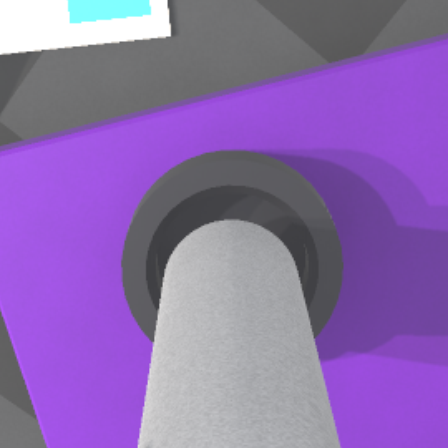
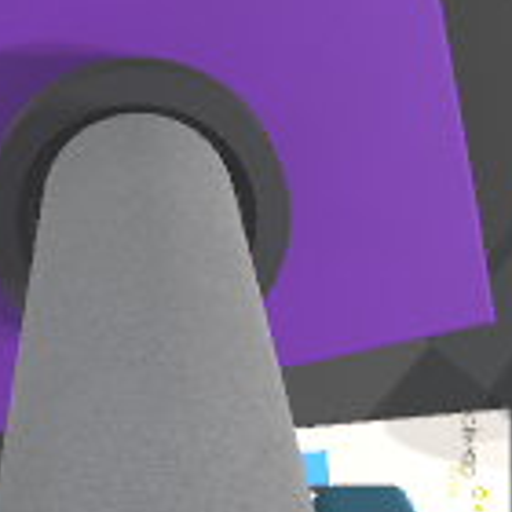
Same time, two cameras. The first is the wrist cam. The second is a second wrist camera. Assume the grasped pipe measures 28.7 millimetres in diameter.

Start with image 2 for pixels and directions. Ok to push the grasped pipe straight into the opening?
No. Shift the grasped pipe 3 mm away from the camera. Then slide it straight in.
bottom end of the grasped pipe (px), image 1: (231, 287)
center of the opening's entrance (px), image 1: (232, 272)
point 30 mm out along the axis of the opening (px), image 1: (234, 317)
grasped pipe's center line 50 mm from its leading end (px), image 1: (234, 372)
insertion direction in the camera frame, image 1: [0.00, -0.41, 0.91]
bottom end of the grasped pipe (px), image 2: (138, 206)
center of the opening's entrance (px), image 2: (136, 221)
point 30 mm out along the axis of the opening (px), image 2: (139, 285)
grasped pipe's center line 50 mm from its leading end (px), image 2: (143, 322)
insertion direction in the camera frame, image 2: [0.00, -0.42, 0.91]
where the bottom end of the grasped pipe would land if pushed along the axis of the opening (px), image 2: (138, 203)
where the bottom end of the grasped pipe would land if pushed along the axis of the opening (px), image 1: (231, 285)
